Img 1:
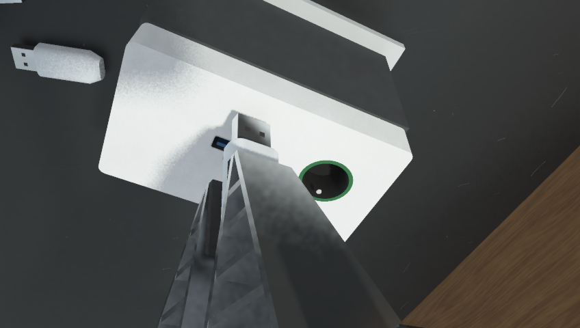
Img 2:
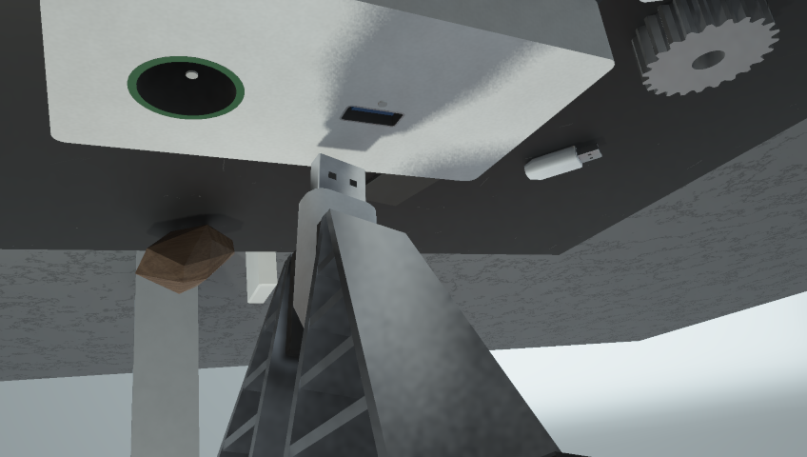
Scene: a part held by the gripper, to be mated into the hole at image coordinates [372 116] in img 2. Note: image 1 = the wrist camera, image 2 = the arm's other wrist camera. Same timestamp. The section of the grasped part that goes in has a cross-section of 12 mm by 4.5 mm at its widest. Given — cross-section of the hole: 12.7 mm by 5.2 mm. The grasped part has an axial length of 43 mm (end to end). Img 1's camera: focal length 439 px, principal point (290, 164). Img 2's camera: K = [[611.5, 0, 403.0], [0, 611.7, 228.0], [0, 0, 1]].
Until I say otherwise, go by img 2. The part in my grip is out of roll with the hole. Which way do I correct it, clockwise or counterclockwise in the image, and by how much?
Counterclockwise, by 8°.
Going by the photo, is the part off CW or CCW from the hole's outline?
It's off 8° CW.
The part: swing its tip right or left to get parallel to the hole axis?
left
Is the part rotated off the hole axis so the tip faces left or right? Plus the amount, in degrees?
4 deg right
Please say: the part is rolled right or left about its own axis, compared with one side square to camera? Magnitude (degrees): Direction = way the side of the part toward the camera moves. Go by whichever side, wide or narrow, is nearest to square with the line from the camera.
27 deg right
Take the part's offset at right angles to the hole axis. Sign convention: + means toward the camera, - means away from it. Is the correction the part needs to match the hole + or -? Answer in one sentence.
The correction is +.
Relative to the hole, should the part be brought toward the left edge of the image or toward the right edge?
It should be brought toward the right edge.
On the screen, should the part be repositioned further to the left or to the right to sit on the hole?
It should be repositioned further to the right.
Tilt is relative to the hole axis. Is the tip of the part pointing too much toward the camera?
No
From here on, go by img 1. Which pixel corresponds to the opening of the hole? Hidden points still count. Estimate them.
(230, 147)
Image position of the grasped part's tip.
(251, 122)
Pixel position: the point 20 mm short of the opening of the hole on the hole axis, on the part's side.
(222, 184)
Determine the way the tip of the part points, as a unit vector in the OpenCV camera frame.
[-0.05, -0.81, 0.58]
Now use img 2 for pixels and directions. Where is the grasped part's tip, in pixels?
(338, 166)
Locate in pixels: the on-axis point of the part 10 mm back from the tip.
(338, 199)
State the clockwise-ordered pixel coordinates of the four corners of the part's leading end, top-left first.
(319, 151), (365, 168), (356, 179), (310, 163)
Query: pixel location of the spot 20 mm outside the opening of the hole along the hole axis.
(382, 201)
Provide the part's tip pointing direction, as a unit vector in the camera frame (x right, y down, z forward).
[-0.05, -0.81, 0.58]
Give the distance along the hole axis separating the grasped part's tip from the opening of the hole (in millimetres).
4
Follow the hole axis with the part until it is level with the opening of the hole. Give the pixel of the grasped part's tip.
(336, 150)
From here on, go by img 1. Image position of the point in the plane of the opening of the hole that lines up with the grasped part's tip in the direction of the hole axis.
(252, 115)
